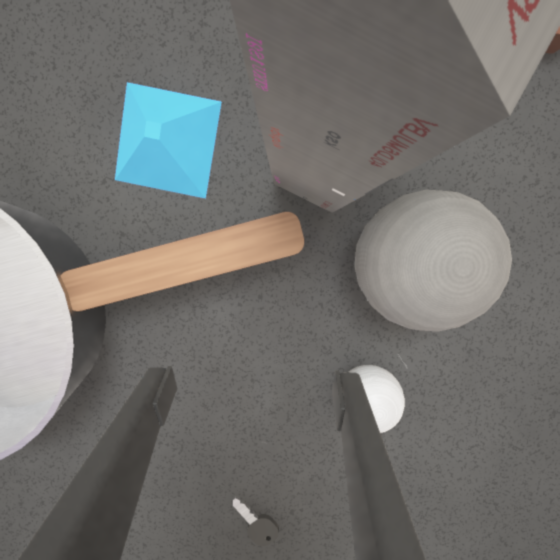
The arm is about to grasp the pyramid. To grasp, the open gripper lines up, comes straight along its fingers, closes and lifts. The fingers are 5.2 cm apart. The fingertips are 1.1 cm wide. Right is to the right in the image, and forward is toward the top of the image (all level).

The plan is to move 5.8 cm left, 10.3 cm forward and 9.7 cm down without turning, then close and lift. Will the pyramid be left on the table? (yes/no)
yes

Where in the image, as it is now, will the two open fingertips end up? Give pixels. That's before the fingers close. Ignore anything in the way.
(127, 140) and (214, 141)

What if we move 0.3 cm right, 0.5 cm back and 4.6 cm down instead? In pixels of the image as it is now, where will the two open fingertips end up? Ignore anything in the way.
(215, 345) and (325, 348)

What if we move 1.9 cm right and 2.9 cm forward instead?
(229, 289) and (394, 292)
